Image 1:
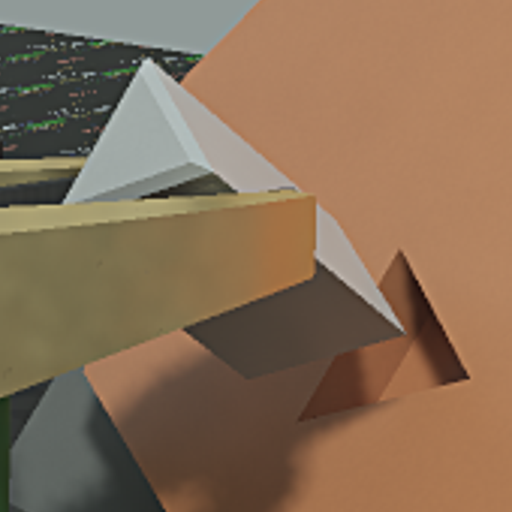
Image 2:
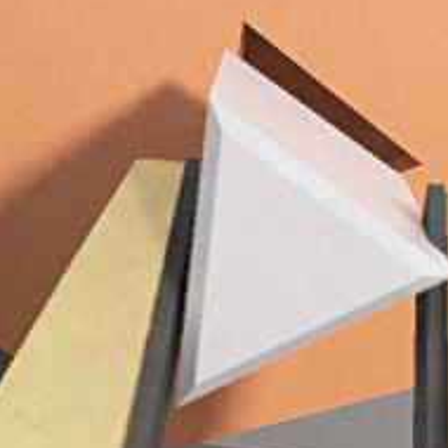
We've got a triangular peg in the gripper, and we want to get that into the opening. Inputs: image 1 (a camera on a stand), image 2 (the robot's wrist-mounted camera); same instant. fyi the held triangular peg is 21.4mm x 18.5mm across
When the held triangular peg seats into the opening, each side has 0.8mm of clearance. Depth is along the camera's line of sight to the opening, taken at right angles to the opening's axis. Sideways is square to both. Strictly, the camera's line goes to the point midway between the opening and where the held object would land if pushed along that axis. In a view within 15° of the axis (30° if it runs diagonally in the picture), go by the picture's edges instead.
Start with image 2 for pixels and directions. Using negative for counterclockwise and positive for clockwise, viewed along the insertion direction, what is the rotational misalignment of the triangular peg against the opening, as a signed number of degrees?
-3°
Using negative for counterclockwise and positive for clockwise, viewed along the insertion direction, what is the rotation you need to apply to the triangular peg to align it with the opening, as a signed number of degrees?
+3°
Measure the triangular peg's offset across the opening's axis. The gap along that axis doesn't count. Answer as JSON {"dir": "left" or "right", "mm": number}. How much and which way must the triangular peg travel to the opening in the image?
{"dir": "right", "mm": 1}
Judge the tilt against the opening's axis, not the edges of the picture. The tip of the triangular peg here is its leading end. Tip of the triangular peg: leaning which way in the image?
Left
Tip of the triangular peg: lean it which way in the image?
Right
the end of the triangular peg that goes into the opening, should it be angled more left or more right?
right
